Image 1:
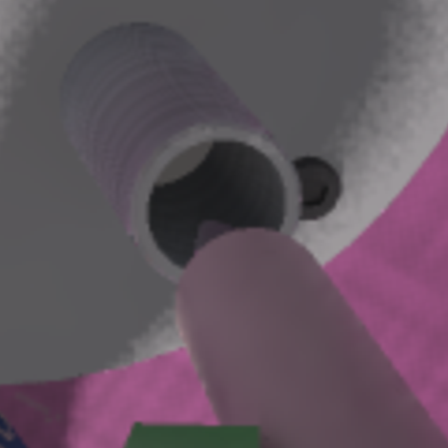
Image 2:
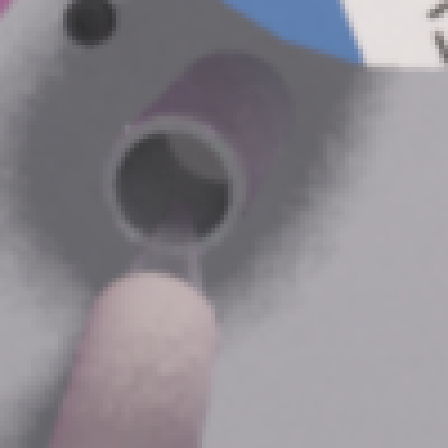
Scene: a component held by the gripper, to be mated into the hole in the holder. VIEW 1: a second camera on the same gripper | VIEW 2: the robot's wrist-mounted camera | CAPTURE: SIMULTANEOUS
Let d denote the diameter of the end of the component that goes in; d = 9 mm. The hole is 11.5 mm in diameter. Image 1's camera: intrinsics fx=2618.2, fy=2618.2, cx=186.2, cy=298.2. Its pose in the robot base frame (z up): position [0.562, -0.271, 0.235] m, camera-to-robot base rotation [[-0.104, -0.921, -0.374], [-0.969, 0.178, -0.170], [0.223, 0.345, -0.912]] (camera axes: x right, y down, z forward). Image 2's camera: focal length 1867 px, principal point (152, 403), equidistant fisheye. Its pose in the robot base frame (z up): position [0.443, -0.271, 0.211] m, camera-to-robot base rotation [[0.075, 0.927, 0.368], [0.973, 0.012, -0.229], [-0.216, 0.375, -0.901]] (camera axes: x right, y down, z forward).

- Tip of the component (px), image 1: (210, 231)
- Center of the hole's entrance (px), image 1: (217, 207)
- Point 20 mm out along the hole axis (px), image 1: (280, 292)
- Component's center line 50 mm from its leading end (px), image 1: (308, 402)
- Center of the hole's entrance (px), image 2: (172, 188)
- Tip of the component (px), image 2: (180, 209)
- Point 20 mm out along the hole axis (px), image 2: (125, 251)
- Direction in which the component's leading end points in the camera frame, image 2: [0.11, -0.50, 0.86]
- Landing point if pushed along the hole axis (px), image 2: (193, 192)
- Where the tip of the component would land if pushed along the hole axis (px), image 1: (193, 207)
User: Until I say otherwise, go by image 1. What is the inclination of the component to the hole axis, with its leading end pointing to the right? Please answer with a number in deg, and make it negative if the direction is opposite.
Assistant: 6
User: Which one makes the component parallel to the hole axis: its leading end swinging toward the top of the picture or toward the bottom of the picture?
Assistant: Up
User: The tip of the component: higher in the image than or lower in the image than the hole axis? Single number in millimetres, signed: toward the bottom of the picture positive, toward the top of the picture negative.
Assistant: 0
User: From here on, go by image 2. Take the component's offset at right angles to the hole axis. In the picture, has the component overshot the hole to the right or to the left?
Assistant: It has overshot to the right.
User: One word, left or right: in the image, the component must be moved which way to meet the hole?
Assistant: left
